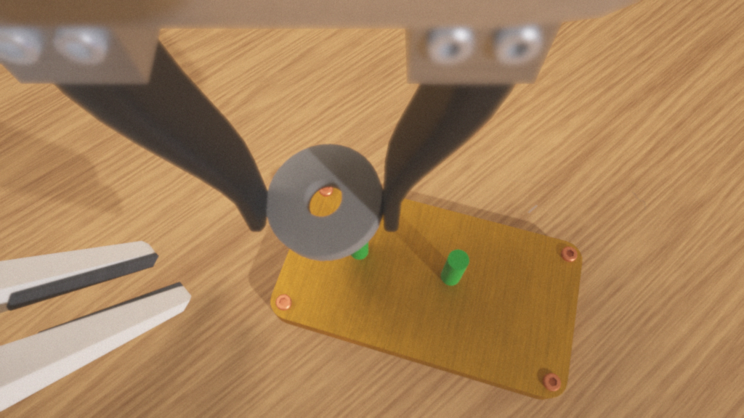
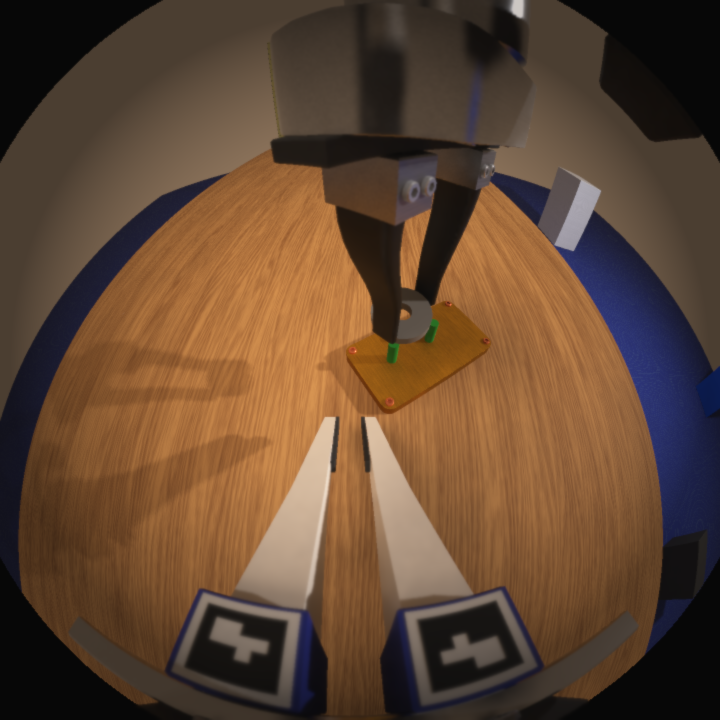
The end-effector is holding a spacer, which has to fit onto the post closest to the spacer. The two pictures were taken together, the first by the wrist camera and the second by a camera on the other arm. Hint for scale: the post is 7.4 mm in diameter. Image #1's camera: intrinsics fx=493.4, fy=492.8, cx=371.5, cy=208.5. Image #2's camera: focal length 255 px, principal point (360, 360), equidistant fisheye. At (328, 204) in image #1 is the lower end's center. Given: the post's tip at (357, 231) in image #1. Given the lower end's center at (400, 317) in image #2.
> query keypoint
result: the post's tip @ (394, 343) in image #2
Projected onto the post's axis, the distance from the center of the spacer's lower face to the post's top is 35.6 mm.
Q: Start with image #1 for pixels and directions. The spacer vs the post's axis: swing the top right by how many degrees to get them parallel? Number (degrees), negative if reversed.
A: +10.0
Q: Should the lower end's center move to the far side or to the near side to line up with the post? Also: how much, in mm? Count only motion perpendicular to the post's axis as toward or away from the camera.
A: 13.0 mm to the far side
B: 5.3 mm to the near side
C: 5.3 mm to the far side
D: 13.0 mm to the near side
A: C
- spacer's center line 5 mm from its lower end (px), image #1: (323, 198)
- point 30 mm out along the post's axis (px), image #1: (354, 193)
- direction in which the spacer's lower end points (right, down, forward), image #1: [0.16, 0.31, 0.94]
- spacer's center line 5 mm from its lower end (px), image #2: (401, 312)
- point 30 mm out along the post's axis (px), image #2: (398, 311)
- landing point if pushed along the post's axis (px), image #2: (394, 355)
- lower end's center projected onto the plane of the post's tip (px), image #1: (336, 248)
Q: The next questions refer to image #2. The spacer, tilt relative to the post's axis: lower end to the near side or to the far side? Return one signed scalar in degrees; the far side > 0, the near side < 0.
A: +11.1
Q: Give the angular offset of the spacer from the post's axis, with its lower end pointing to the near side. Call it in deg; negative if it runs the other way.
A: -11.1
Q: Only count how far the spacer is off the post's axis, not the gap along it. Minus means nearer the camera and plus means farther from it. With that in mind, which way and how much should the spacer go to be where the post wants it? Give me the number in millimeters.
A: +9.4 mm
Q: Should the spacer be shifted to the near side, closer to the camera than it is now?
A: No
